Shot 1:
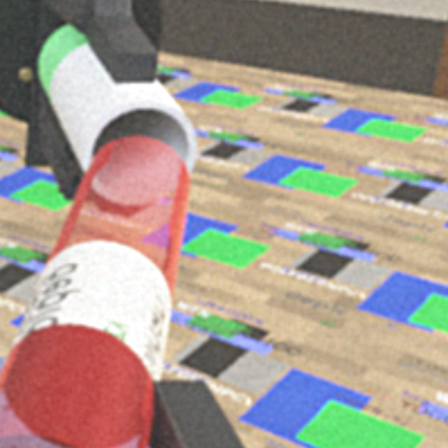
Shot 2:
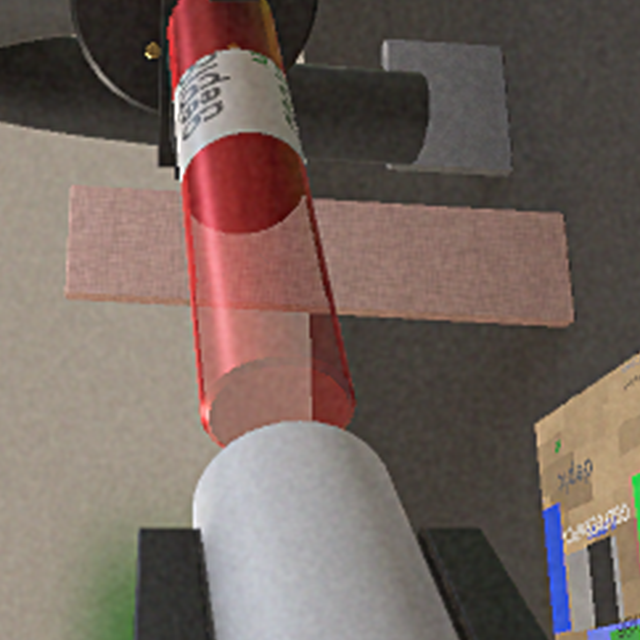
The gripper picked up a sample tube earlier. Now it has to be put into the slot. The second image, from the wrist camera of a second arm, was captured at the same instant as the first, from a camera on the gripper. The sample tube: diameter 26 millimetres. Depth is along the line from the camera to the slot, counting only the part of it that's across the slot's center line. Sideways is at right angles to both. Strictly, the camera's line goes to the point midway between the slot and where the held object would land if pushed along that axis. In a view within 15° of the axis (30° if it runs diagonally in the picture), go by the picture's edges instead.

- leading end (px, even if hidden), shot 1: [137, 183]
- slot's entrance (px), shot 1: [139, 153]
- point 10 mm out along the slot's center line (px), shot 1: [148, 167]
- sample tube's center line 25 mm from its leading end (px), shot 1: [125, 222]
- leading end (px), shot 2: [278, 414]
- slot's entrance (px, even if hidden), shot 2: [292, 508]
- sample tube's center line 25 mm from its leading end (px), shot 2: [263, 313]
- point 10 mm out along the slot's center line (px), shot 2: [283, 474]
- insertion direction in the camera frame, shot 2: [0.00, 0.43, -0.90]
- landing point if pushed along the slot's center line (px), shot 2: [296, 478]
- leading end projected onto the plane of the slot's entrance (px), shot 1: [120, 154]
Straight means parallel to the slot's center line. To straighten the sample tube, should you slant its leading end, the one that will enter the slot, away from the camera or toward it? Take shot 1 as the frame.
toward
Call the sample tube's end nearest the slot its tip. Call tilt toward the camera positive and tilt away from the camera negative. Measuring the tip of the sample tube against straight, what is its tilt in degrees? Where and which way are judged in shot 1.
-11°
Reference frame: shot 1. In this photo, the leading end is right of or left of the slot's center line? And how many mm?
4.5 mm left
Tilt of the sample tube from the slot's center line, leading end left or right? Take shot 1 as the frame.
right
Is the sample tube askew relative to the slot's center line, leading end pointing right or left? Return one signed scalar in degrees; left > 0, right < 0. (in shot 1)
-15
